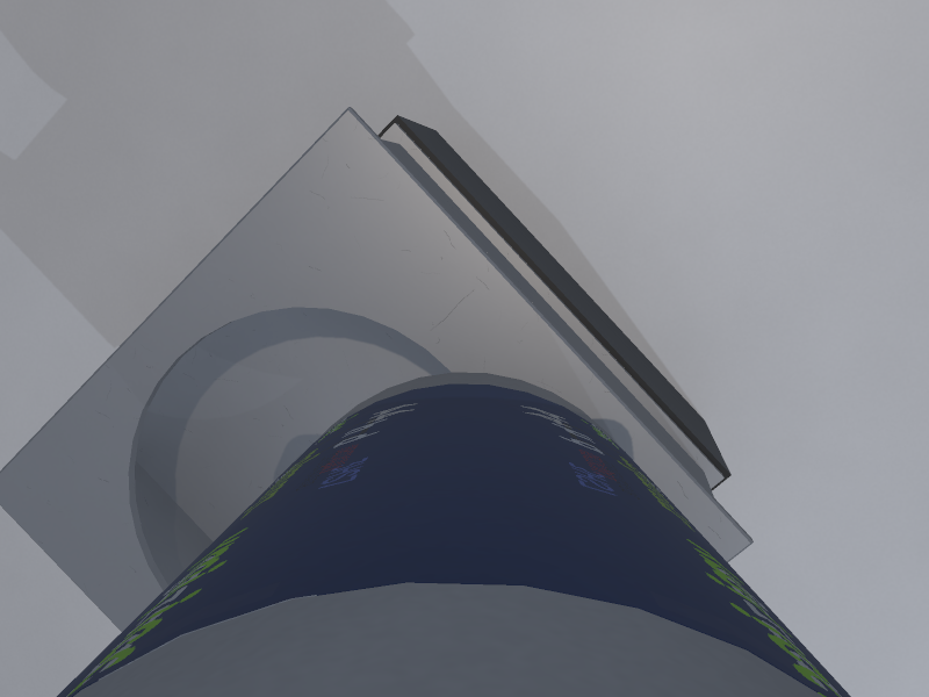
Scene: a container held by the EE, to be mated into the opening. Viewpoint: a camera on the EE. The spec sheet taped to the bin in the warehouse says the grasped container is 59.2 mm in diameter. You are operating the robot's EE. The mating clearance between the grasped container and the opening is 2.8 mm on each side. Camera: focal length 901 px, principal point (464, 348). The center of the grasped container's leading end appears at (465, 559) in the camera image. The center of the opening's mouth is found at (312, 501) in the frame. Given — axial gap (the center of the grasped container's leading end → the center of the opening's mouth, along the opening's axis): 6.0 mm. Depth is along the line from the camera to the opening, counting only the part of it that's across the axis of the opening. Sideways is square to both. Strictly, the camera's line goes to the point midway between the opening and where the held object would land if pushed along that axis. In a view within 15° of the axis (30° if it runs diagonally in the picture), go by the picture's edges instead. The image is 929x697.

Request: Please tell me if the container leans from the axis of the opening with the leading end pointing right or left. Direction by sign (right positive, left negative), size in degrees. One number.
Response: -4
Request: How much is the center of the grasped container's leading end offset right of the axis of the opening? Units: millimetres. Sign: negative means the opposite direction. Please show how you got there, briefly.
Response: Leading end at (465, 559), opening at (312, 501)
Gap along the axis ≈ 6.0 mm
Pushed straight in, it lands at (471, 544)
Its miss has a component of 157.6 px right
Scale that way ≈ 6.1 px/mm
Offset = 157.6 / 6.1 = 25.8 mm
=> 25.8
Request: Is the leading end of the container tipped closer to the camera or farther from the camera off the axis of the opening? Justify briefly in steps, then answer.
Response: Leading end at (465, 559)
30 mm back along its center line: (464, 633)
If it were straight, that would be at (432, 655)
The difference has a component of 34.2 px closer to the camera
At about 7.42 px/mm, that's 34.2 / 7.42 = 4.6 mm
Its back end leans asin(4.6 / 30) = 9° that way, so its leading end points farther from the camera
=> Farther
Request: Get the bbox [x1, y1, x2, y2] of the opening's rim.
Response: [129, 308, 506, 682]
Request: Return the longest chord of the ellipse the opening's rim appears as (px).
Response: 391 px
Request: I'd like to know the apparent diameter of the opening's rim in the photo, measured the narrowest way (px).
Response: 360 px
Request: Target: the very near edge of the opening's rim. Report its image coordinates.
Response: (409, 338)
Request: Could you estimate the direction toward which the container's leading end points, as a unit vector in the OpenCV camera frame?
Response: [0.01, -0.07, 1.00]
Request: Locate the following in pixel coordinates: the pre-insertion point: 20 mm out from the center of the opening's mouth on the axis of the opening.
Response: (270, 548)
